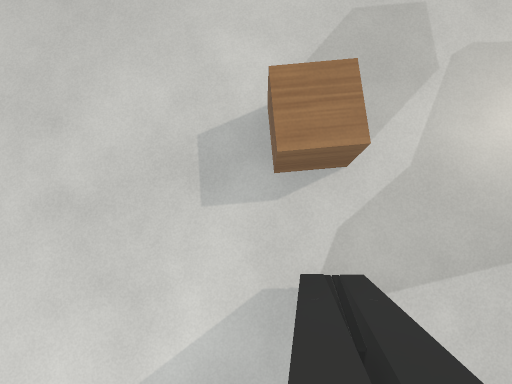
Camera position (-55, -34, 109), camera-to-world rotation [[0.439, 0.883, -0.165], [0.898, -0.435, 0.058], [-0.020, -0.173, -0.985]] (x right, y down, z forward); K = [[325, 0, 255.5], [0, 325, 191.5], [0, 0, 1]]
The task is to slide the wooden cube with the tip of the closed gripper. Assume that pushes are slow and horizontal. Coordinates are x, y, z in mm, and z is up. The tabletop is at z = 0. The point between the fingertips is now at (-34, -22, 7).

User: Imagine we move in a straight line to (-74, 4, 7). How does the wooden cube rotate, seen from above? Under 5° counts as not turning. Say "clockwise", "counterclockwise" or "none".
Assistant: counterclockwise

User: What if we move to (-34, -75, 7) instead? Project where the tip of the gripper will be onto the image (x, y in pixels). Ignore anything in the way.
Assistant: (169, 374)

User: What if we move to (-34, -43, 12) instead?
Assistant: (268, 331)

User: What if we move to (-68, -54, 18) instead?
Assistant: (177, 237)
